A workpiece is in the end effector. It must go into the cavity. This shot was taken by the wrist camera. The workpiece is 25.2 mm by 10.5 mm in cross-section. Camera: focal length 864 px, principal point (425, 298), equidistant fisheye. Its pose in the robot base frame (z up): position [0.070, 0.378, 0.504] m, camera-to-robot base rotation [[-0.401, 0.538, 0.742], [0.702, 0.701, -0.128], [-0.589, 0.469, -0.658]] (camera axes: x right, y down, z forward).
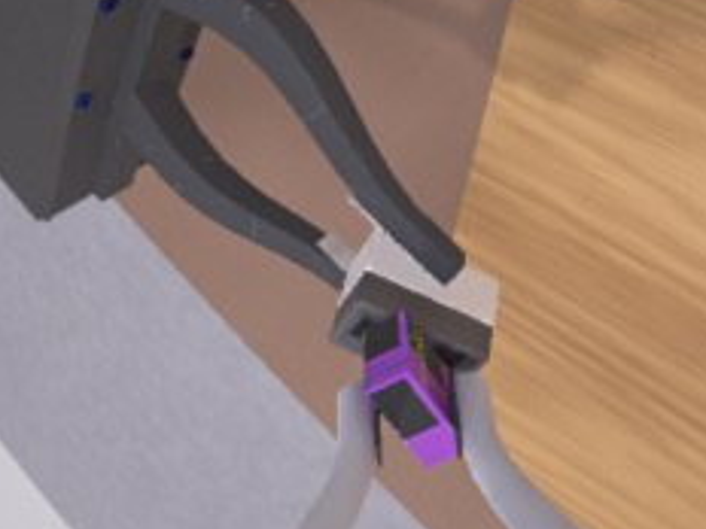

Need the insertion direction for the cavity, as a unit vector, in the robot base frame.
[0.00, -0.50, -0.87]
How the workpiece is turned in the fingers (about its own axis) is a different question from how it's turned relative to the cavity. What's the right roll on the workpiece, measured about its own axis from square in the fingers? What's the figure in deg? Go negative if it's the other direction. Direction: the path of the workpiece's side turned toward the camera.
-26
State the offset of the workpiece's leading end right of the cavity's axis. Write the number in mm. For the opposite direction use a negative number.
+1
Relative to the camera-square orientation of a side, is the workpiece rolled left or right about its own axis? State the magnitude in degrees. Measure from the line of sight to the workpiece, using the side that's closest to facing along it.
26 degrees left
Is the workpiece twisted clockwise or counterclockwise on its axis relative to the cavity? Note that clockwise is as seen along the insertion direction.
Clockwise
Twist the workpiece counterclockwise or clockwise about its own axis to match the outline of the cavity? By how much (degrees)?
33 degrees counterclockwise
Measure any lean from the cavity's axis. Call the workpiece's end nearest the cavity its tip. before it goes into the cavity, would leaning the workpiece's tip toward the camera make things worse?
no
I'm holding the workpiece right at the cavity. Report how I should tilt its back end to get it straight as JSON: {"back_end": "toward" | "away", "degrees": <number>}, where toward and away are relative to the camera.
{"back_end": "away", "degrees": 18}
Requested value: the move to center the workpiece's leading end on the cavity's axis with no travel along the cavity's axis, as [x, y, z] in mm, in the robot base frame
[3.2, -0.6, 0.3]
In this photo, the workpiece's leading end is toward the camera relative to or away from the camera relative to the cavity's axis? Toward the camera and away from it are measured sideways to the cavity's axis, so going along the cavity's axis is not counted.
Toward
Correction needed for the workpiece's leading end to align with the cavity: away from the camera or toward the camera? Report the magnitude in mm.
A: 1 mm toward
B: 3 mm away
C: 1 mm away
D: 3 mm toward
B
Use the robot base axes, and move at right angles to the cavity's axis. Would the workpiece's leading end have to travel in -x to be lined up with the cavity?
No
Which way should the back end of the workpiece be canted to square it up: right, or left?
It should be canted left.
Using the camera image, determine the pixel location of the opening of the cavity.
(407, 351)
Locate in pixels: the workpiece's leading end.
(412, 358)
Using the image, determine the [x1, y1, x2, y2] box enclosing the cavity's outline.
[346, 316, 468, 383]
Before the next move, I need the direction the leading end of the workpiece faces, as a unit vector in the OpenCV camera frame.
[-0.07, -0.55, 0.83]
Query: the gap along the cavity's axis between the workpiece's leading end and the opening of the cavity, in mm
4
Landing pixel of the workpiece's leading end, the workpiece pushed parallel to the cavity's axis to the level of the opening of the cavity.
(415, 345)
